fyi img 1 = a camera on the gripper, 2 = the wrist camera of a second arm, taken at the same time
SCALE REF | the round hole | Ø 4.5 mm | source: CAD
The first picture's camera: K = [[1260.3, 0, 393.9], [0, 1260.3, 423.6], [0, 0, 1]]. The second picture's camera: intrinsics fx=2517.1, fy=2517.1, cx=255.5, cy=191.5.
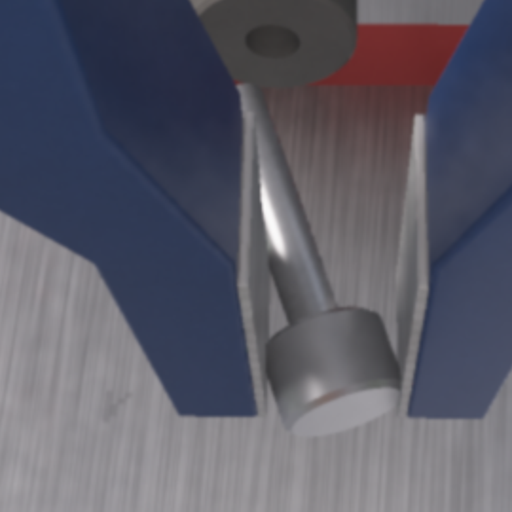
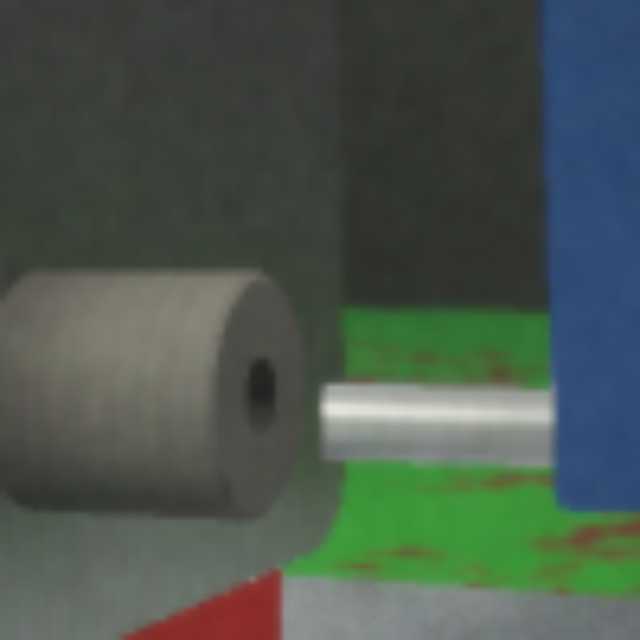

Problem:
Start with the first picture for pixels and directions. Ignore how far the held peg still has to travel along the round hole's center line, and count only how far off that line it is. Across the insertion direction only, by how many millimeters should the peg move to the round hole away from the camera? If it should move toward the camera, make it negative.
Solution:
-1.2 mm
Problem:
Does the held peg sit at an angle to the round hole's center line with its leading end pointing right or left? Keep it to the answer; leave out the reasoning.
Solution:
Left
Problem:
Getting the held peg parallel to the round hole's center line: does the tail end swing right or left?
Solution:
Left
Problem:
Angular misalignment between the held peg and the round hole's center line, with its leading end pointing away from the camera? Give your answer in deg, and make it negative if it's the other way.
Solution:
-1
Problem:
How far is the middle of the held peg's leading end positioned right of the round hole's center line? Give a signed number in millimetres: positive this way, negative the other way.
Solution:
-2.6
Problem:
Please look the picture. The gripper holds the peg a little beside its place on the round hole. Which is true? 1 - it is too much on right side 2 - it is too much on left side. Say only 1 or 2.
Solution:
2
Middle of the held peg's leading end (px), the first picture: [238, 99]
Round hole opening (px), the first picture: [272, 42]
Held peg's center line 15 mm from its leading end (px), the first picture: [294, 259]
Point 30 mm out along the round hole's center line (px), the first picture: [263, 381]
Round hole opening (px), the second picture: [261, 396]
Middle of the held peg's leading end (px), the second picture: [324, 420]
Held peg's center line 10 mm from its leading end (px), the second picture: [509, 427]
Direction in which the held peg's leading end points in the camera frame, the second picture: [-1.00, -0.03, 0.08]
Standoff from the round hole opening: 4.9 mm
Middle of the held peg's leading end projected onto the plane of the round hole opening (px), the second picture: [242, 418]
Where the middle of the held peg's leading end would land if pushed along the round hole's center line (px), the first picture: [240, 48]
